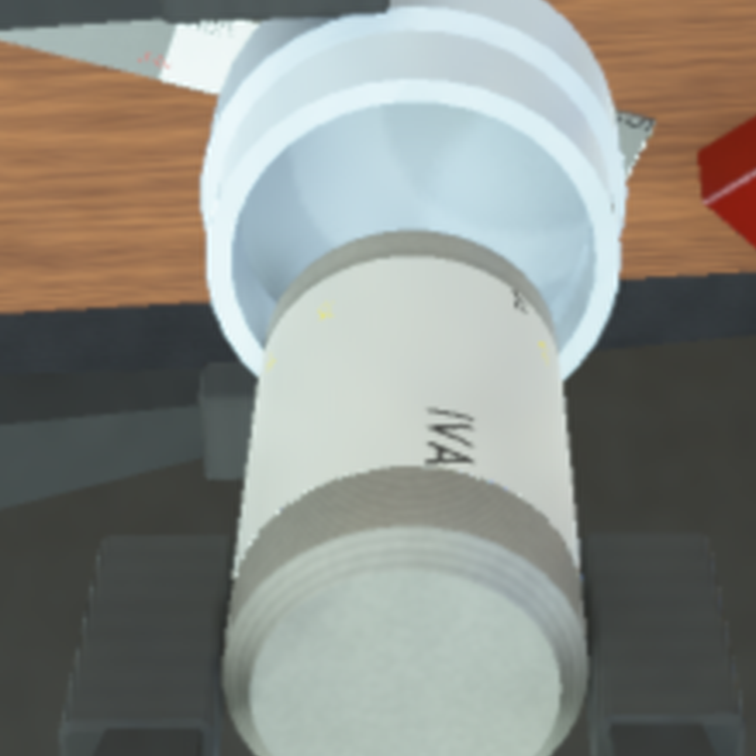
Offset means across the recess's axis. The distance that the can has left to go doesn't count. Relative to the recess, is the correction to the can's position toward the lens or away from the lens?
Toward the lens
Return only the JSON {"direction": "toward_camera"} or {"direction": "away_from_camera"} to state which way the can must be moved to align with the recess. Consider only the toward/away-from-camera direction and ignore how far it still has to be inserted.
{"direction": "toward_camera"}
